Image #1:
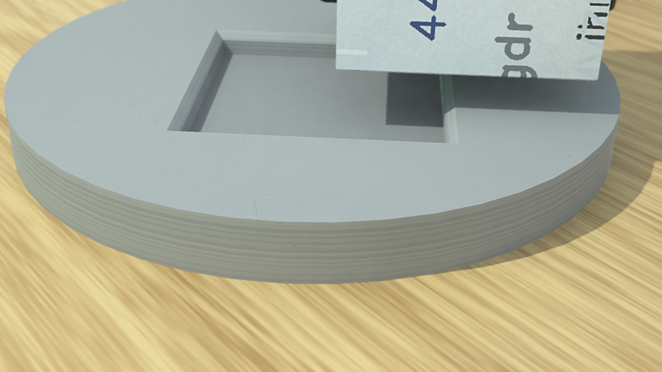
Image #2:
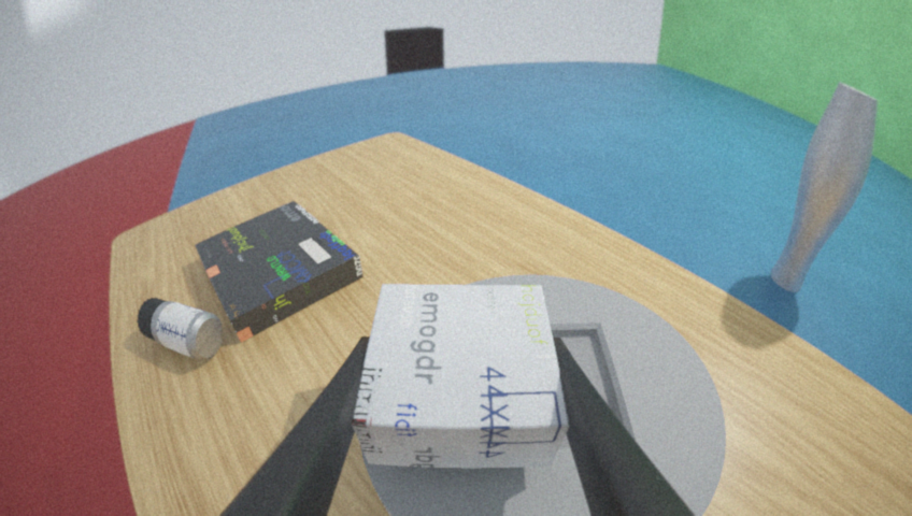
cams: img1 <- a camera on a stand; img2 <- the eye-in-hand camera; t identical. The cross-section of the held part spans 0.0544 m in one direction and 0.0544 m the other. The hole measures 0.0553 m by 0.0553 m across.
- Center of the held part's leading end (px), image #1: [459, 30]
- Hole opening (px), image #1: [322, 79]
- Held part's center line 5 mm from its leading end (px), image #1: [461, 10]
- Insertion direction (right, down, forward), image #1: [-0.02, 0.87, 0.50]
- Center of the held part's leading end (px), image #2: [460, 394]
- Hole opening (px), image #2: [544, 380]
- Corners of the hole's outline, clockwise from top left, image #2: [469, 327], [597, 325], [629, 438], [470, 447]
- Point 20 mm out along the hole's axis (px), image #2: [553, 345]
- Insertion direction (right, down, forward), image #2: [0.00, 0.80, 0.60]
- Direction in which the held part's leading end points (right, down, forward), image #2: [0.00, 0.80, 0.60]
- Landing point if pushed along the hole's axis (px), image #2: [460, 408]
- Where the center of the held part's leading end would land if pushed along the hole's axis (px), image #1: [456, 65]
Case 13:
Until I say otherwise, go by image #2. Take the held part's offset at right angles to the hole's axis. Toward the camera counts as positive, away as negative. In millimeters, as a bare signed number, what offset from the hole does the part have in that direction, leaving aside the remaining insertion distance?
17.3
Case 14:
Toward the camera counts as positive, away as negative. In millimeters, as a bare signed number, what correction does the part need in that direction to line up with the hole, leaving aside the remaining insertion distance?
-17.3
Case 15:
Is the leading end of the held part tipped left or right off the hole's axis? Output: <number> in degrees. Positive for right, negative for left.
0
